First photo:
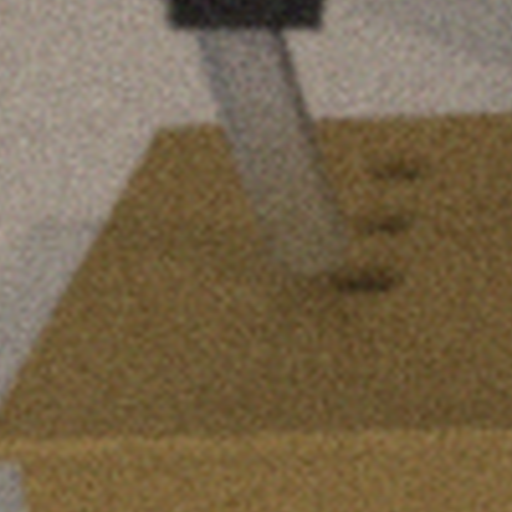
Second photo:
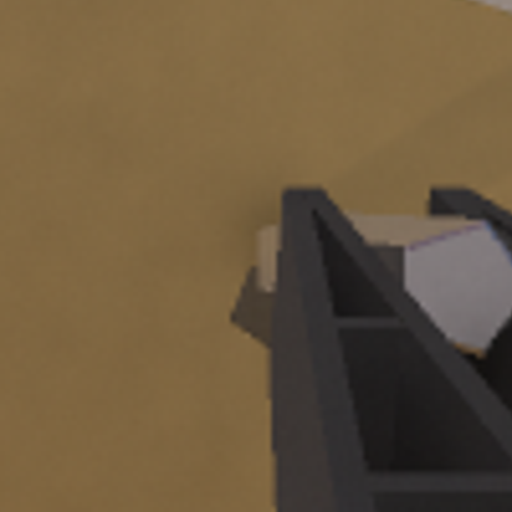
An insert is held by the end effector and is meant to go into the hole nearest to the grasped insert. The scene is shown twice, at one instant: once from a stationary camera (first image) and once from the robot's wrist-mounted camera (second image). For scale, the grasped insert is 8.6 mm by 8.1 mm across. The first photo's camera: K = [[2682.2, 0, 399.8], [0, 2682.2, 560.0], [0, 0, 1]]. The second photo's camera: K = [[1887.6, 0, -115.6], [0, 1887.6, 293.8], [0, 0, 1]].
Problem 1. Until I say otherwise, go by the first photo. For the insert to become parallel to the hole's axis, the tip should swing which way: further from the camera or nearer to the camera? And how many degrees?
6° nearer
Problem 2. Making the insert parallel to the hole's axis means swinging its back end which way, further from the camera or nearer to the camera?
further
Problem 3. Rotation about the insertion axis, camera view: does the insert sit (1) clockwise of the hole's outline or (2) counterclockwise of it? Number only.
2
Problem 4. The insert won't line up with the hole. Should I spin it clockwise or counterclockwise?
Spin it 18° clockwise.
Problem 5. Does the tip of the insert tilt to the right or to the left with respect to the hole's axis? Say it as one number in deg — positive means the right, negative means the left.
12
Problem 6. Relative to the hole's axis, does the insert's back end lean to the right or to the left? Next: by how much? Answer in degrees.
12° left
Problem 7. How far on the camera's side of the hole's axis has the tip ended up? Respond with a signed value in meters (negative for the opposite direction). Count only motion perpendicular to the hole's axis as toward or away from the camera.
-0.0003
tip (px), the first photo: (313, 258)
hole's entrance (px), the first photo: (367, 278)
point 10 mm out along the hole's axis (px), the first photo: (359, 184)
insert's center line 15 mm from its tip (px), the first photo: (270, 127)
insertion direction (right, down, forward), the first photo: [0.07, 0.89, 0.45]
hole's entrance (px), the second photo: (276, 305)
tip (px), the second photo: (299, 258)
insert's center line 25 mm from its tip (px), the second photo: (360, 269)
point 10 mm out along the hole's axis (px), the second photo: (304, 336)
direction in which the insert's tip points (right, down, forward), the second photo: [0.03, -0.05, 1.00]
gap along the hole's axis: 0.0025 m
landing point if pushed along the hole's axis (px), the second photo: (292, 251)
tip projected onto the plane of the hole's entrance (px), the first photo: (315, 281)
